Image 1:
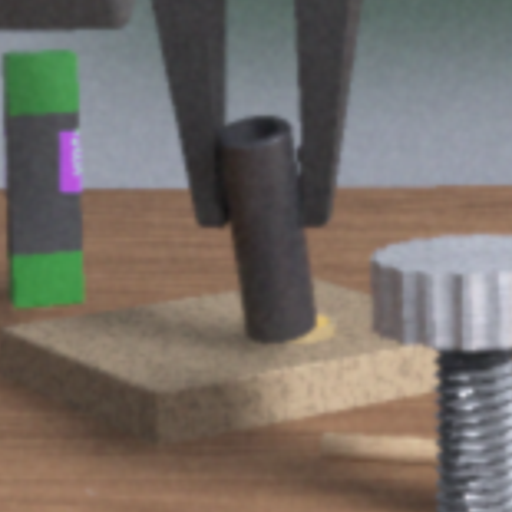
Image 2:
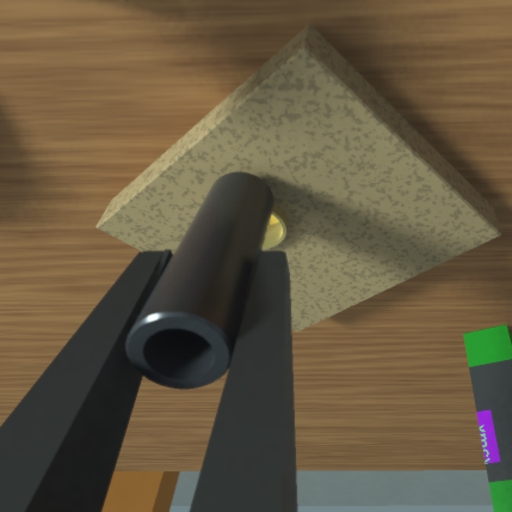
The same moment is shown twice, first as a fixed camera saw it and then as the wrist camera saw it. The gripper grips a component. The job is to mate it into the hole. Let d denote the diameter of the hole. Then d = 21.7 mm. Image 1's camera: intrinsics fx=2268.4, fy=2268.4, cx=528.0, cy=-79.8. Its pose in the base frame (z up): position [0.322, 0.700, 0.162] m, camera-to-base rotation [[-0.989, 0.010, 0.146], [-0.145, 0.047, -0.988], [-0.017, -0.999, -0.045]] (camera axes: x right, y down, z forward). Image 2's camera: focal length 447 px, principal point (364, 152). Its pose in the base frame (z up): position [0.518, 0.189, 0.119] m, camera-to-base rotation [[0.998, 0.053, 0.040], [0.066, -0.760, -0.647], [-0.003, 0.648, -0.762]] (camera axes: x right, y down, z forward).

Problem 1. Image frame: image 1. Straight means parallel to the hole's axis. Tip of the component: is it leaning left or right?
Right.
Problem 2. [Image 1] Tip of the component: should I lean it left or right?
Left.
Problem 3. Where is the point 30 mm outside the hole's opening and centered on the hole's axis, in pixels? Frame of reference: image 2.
(232, 306)
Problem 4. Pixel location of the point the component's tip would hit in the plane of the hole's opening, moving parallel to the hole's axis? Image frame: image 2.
(243, 193)
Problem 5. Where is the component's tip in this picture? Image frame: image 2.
(241, 200)
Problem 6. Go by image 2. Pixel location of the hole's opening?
(251, 228)
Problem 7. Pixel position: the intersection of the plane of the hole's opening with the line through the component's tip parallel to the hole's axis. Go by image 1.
(281, 336)
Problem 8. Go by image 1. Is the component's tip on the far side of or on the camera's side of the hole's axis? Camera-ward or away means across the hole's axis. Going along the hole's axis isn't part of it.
camera's side
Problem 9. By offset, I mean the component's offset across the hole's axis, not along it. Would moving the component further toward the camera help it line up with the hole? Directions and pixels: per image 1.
No
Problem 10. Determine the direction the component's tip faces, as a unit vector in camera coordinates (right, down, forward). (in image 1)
[0.09, 0.94, 0.32]
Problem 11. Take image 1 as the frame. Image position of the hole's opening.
(293, 322)
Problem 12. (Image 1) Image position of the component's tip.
(281, 325)
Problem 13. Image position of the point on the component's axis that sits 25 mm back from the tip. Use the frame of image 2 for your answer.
(222, 247)
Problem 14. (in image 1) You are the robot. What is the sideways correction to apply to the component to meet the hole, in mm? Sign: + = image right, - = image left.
+3.5 mm
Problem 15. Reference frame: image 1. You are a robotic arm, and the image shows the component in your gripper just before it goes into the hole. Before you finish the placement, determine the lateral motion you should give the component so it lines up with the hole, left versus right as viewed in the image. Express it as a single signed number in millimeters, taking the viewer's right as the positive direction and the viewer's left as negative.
+3.5 mm
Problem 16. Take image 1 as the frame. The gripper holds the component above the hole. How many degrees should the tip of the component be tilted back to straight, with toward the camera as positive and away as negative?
+15.9°
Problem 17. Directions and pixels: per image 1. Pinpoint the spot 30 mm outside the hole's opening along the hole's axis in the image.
(291, 219)
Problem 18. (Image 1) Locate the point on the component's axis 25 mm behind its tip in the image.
(270, 246)
